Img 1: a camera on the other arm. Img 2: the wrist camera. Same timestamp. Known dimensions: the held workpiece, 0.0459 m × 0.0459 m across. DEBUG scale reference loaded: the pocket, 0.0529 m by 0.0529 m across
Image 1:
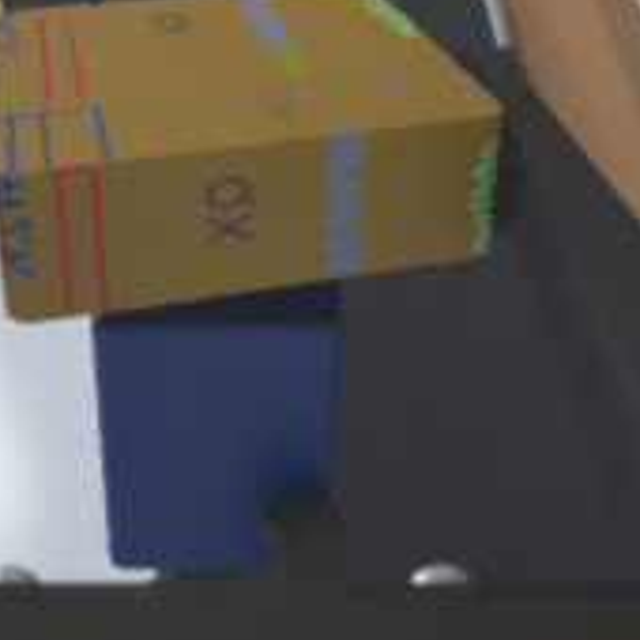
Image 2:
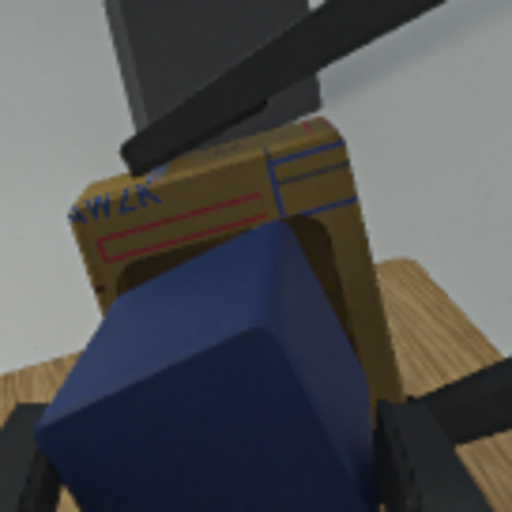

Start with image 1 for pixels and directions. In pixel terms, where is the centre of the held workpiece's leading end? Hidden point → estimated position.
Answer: (218, 242)

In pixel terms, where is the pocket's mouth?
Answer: (235, 180)

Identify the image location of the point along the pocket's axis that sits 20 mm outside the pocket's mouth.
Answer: (236, 268)

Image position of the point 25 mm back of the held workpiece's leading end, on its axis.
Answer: (218, 337)

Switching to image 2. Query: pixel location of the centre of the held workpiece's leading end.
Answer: (239, 345)

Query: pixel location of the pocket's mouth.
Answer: (243, 339)

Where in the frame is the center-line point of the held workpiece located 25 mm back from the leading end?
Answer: (230, 387)

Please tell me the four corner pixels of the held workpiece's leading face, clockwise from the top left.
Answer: (111, 304), (281, 219), (366, 385), (202, 458)

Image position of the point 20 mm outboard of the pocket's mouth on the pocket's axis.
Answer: (245, 368)

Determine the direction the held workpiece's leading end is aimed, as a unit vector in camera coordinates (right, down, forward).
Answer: [0.09, -0.39, 0.91]

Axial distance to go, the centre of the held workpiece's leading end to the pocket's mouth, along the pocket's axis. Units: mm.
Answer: 13.6 mm

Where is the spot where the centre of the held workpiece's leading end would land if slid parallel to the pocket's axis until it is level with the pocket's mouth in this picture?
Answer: (238, 326)

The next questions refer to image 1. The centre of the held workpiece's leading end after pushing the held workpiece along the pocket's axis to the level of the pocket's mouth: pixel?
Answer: (216, 182)

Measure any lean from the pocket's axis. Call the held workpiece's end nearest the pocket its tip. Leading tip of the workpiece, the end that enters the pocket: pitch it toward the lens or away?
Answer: Away

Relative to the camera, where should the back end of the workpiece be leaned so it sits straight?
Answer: Toward the camera

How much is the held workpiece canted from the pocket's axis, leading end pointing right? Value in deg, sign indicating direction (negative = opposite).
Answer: +1

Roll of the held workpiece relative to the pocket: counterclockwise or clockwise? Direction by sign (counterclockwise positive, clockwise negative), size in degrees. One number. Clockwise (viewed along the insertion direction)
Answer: +12

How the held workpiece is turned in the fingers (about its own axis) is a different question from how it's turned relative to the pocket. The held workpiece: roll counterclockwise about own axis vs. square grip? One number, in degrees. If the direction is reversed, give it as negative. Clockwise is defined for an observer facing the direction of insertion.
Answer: +28

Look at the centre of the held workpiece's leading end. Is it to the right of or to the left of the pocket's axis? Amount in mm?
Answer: Left, 3.6 mm

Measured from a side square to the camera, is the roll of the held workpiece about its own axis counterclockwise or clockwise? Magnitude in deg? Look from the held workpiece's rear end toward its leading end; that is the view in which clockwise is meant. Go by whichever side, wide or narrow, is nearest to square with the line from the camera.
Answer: 0°

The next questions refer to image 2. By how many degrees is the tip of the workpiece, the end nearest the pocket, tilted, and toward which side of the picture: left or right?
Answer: 5° to the right
